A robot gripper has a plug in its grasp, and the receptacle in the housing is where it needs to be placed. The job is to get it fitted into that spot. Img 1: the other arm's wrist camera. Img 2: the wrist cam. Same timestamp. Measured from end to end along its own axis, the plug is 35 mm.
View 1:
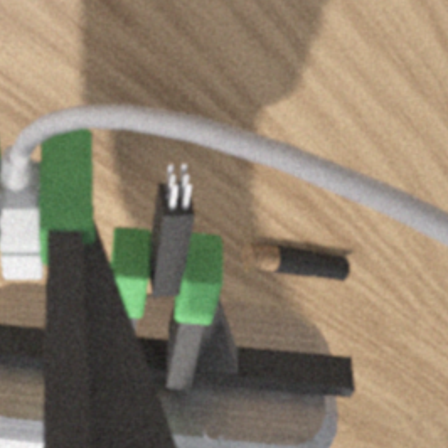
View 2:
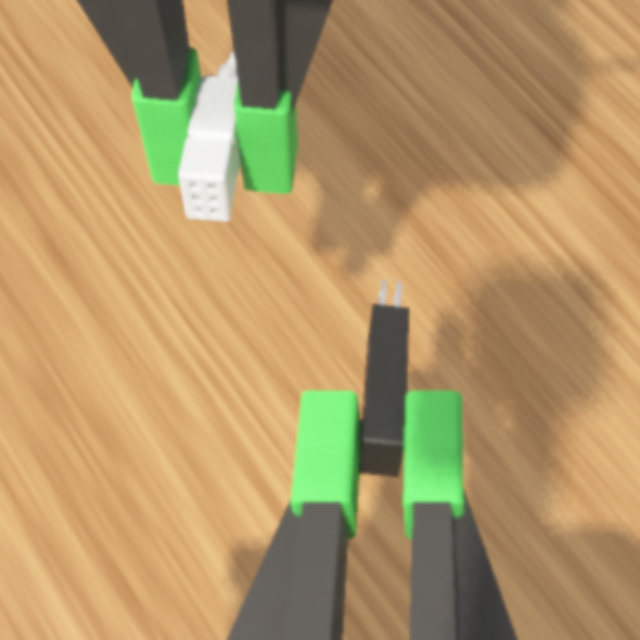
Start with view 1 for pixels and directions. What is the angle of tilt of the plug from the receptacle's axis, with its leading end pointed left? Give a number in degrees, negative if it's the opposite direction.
0.0
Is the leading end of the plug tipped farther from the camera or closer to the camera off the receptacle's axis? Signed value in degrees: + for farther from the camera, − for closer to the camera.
6.8
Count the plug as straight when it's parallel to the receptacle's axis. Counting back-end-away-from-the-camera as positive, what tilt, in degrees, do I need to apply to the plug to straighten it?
6.8 degrees
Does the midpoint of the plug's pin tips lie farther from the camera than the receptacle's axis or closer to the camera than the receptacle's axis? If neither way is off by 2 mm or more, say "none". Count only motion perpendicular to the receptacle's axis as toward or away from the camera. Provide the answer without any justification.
farther
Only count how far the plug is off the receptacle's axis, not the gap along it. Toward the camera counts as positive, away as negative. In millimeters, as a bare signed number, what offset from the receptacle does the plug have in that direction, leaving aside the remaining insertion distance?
-20.2
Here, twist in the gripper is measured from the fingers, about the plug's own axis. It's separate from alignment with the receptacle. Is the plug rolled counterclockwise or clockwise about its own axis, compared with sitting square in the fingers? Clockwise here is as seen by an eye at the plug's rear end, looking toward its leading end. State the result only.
clockwise
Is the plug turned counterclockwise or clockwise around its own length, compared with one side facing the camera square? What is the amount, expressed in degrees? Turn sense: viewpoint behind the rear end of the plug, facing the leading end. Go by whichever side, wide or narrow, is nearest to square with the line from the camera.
14.9 degrees clockwise
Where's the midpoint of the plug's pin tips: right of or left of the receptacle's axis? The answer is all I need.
right
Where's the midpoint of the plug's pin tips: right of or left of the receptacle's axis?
right
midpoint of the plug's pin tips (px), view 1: (180, 173)
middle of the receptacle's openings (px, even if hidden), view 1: (24, 256)
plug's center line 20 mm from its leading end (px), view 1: (169, 238)
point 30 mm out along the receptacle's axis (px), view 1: (30, 329)
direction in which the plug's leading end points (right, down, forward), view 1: [0.01, -0.70, -0.71]
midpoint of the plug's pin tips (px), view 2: (389, 293)
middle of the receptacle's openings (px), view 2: (204, 199)
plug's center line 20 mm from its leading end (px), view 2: (385, 382)
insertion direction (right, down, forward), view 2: [0.00, -0.85, 0.53]
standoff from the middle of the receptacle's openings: 0.5 mm
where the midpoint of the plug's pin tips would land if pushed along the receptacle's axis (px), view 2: (389, 291)
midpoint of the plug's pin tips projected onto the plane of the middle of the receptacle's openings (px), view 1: (180, 172)
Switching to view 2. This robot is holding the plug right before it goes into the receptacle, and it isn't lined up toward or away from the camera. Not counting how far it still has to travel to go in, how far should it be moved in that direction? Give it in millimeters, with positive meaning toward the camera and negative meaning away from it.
+15.0 mm
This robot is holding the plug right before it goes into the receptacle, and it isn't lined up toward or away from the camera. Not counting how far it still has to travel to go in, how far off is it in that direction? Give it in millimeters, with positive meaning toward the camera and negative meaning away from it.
-15.0 mm
